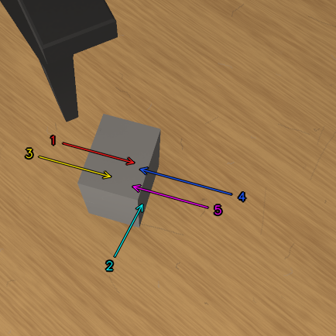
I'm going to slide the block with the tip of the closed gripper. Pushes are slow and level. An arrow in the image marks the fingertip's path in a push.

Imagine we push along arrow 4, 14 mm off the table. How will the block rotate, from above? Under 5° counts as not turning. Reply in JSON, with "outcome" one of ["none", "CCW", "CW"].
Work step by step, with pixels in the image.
The push goes from [231, 194] to [140, 169].
In the image, it goes mostly left.
The center of mass is at [122, 173]. Projected to the push's height, it's at [123, 180].
The push's line passes above the center of mass.
Pushing left, above the center of mass, turns it counterclockwise.
Answer: {"outcome": "CCW"}
